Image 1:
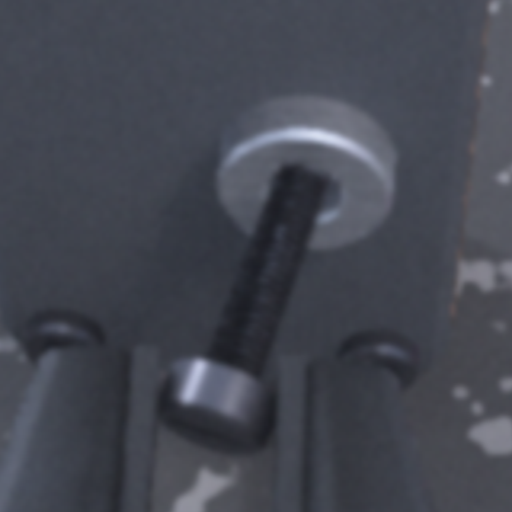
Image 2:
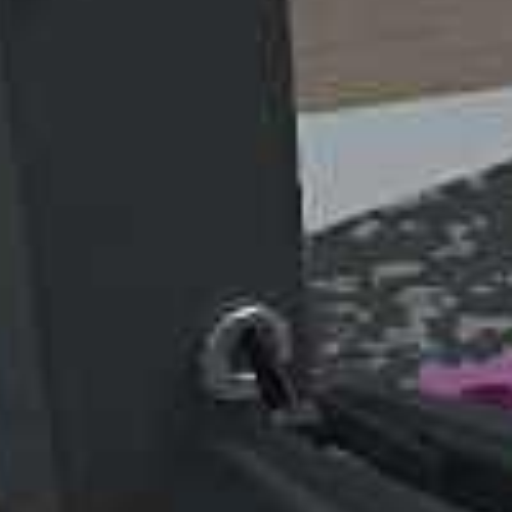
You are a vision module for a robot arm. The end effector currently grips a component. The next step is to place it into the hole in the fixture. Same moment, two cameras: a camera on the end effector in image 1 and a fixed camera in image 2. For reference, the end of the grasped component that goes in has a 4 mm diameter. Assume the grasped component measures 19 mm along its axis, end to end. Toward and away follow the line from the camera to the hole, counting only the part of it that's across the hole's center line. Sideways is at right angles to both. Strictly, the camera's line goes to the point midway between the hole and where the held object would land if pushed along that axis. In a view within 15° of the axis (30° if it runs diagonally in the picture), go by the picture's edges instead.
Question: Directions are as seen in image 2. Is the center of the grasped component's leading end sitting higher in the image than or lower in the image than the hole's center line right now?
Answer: higher

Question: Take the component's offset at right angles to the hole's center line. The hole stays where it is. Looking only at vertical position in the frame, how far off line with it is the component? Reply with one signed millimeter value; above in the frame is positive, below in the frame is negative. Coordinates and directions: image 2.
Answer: +2.6 mm

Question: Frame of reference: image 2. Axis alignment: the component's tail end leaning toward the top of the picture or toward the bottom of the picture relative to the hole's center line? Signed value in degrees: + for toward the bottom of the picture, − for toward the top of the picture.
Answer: +20.4

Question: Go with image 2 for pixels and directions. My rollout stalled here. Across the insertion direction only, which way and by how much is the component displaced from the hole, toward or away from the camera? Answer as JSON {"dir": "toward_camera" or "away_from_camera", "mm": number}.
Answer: {"dir": "toward_camera", "mm": 2.9}

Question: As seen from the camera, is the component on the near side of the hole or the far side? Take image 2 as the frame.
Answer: near
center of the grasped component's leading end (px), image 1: (304, 176)
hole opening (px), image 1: (303, 196)
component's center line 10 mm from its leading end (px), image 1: (256, 304)
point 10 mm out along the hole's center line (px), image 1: (293, 307)
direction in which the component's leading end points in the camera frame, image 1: [0.32, -0.86, 0.38]
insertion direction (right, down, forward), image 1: [0.08, -0.77, 0.63]
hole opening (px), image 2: (248, 356)
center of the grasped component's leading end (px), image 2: (254, 334)
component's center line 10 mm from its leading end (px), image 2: (278, 389)
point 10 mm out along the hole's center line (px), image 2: (291, 390)
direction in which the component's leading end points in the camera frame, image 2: [-0.32, -0.72, 0.62]
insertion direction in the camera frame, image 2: [-0.56, -0.46, 0.69]
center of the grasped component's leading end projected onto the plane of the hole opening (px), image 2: (247, 328)
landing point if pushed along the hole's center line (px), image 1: (306, 158)
